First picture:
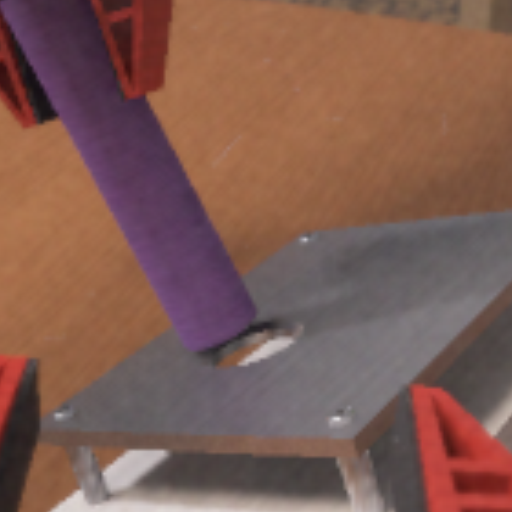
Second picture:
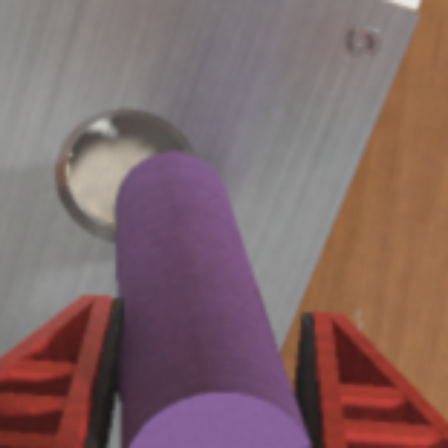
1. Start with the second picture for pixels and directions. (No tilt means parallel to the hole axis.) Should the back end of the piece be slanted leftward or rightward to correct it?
It should be slanted leftward.

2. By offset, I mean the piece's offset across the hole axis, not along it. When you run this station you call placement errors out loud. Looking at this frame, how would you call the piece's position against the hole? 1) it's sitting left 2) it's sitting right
2

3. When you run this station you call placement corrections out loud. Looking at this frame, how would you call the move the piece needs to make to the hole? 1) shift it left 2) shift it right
1

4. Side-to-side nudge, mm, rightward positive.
-6.9 mm

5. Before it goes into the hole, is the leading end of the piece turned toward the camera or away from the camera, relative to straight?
away

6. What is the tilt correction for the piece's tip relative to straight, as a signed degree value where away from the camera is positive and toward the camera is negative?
-7°

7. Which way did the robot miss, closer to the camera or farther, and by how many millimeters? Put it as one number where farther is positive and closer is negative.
+1.5 mm

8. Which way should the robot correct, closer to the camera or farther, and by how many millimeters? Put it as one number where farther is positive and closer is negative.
-1.5 mm

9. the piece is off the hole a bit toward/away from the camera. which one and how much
away, 1.5 mm
